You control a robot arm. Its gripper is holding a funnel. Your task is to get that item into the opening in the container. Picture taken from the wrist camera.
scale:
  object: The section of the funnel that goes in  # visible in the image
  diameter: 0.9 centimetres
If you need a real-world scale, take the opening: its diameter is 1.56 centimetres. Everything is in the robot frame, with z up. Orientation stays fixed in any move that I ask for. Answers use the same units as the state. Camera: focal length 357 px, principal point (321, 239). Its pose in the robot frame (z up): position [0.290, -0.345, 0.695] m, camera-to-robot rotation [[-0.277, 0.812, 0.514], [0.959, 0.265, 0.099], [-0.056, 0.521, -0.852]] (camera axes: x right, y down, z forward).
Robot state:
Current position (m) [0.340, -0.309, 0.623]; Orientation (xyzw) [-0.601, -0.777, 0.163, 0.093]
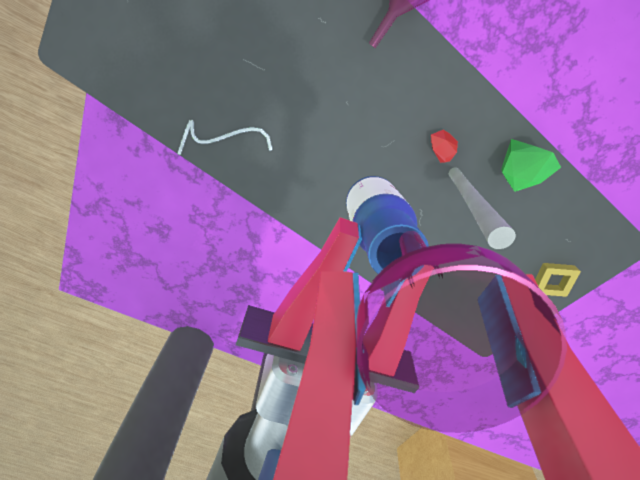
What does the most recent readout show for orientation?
[-0.601, -0.777, 0.163, 0.093]

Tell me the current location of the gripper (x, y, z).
[0.340, -0.309, 0.623]
